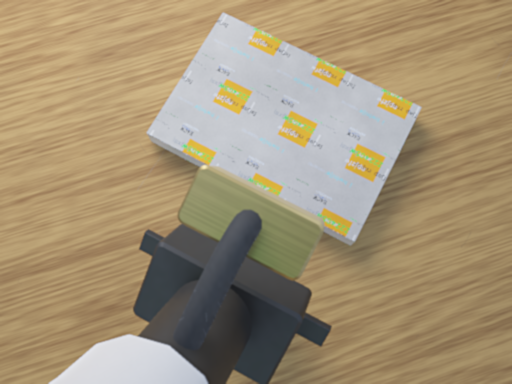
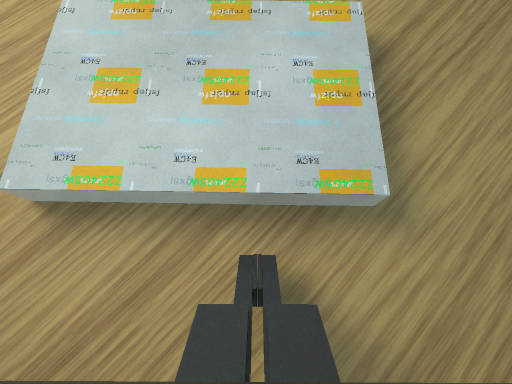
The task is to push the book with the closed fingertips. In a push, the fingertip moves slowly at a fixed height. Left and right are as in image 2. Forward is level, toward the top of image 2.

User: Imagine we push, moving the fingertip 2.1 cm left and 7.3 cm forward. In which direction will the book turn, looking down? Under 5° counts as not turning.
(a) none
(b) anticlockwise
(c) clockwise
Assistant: a

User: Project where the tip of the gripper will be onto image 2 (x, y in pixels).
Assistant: [218, 125]
